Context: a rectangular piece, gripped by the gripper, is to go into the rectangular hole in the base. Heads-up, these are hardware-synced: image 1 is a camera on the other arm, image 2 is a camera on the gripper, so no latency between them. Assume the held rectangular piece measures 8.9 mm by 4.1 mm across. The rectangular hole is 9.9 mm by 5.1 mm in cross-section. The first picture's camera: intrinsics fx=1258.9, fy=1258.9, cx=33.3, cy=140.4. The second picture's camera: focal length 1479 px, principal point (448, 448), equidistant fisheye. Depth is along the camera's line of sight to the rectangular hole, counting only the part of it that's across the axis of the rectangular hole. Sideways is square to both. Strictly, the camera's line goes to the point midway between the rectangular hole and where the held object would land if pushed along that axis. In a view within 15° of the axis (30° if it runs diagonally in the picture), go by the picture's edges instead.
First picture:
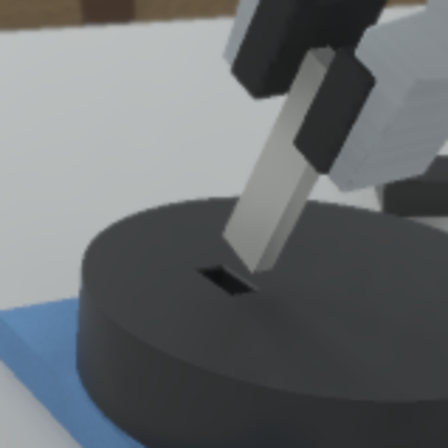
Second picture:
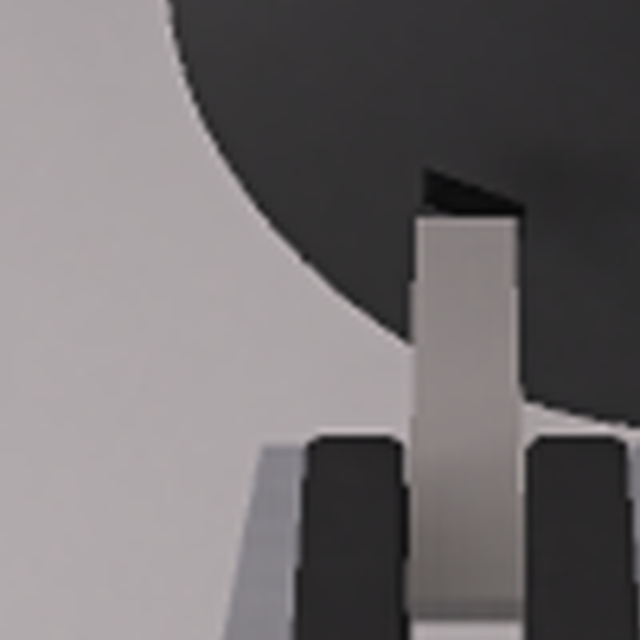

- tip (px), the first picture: (247, 251)
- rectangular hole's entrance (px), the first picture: (227, 279)
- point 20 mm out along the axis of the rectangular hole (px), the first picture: (239, 166)
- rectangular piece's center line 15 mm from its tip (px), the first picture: (278, 186)
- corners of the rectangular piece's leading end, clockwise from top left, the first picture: (222, 234), (241, 230), (272, 268), (252, 273)
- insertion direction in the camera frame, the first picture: [-0.05, 0.95, 0.32]
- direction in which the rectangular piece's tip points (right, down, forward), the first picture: [-0.22, 0.73, 0.64]
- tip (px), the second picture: (465, 231)
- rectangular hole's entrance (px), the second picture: (472, 208)
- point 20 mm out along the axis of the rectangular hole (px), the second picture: (379, 351)
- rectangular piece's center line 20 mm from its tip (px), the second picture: (466, 406)
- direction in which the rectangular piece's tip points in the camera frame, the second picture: [0.00, -0.82, 0.57]
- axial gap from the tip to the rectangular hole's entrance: 5.3 mm
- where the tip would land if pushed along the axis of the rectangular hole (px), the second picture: (488, 195)
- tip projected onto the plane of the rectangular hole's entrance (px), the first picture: (243, 280)
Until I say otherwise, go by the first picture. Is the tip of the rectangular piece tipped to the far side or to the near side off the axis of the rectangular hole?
far side
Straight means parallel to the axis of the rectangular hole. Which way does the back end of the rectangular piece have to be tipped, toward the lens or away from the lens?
Away from the lens
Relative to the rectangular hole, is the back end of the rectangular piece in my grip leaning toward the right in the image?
Yes
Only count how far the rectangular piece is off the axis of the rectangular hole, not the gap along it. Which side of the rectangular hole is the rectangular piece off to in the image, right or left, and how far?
Right, 2.7 mm
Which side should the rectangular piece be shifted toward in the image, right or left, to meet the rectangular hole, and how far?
Left, 2.7 mm
